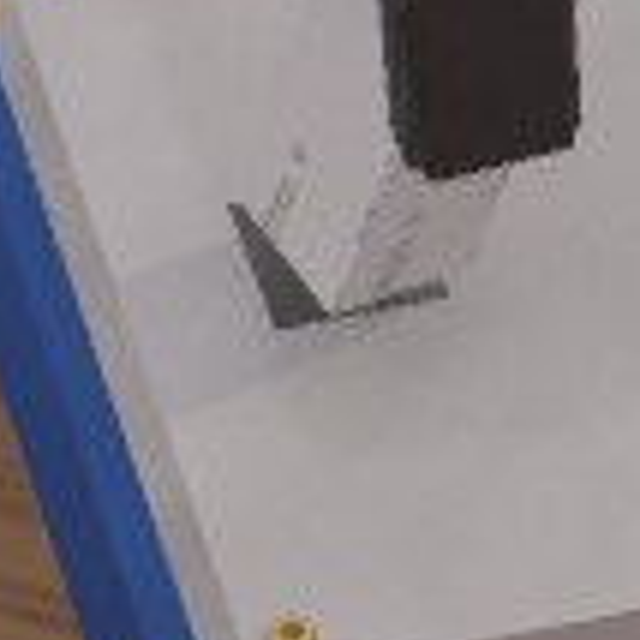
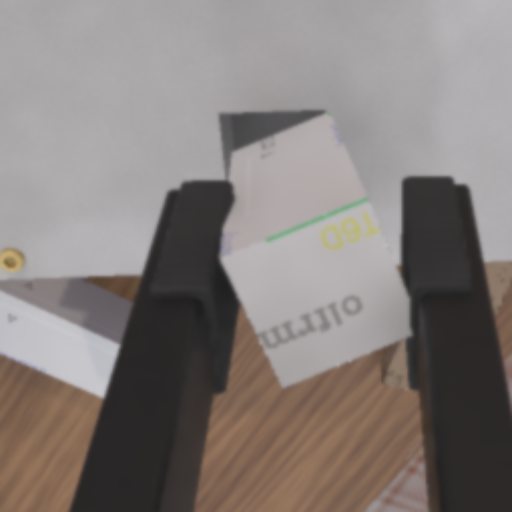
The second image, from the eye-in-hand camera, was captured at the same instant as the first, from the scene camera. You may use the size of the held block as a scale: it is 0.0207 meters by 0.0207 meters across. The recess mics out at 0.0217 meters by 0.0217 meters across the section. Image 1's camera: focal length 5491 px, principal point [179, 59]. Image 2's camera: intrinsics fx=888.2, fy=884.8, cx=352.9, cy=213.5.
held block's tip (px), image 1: [351, 230]
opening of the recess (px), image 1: [338, 250]
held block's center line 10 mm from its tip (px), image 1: [373, 174]
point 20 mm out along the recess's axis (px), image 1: [342, 132]
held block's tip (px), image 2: [301, 178]
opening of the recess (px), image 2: [275, 159]
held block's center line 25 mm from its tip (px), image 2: [308, 214]
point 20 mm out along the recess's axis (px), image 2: [271, 206]
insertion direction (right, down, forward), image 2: [-0.03, -0.50, 0.87]
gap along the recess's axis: 8.9 mm
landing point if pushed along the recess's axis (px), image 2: [301, 159]
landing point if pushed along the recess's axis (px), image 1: [349, 282]

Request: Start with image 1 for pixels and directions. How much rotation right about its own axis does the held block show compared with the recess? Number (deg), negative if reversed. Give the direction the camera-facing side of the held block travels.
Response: +20

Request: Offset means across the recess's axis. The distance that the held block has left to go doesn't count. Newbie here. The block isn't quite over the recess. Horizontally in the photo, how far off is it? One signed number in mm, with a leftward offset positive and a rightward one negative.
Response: -1.5 mm

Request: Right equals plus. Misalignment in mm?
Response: 1.5 mm

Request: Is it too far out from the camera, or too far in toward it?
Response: Too far in toward the camera, 5.2 mm.

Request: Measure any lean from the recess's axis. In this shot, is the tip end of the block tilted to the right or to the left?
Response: It's tilted to the left.

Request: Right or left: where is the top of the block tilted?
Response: right

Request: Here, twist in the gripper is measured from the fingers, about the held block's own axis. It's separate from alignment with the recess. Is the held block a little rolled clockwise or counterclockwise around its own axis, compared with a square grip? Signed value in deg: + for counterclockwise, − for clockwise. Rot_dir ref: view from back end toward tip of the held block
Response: +21
